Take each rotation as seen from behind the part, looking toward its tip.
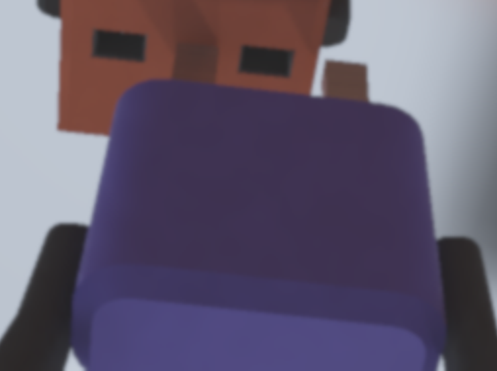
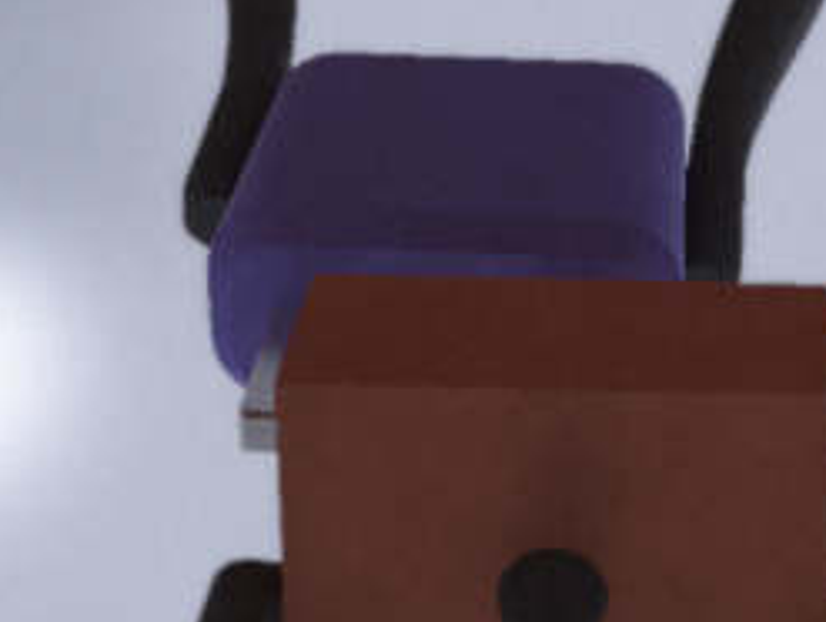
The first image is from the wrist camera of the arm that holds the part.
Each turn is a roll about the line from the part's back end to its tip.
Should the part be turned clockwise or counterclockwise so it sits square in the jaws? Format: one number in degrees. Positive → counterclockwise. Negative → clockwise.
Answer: 6
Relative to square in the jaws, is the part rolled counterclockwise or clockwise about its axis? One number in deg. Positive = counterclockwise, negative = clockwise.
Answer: -6
